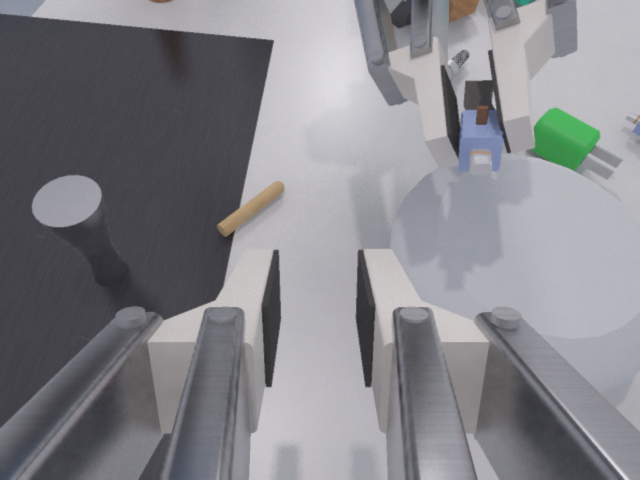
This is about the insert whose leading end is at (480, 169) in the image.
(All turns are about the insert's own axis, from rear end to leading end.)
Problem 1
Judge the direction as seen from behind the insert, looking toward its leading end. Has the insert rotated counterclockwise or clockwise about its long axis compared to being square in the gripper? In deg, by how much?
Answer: 17° counterclockwise
